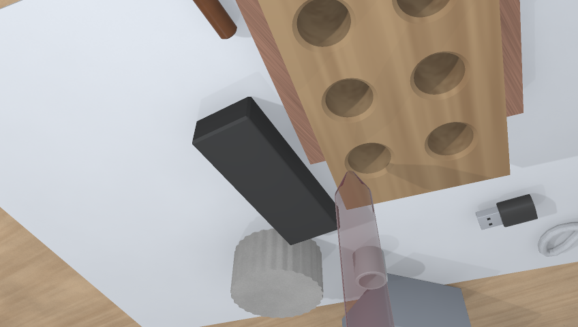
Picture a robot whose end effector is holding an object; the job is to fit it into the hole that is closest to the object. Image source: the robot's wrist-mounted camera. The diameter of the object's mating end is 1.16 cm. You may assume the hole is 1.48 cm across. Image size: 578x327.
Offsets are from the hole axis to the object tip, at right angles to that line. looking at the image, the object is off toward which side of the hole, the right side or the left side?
the left side
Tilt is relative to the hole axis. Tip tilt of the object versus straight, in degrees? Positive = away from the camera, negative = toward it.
+4°
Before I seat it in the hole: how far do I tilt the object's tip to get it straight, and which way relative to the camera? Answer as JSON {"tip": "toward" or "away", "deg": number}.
{"tip": "toward", "deg": 4}
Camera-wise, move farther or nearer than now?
Farther
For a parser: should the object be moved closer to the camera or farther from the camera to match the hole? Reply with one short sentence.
It should be moved farther from the camera.
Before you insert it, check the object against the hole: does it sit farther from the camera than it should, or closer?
Closer
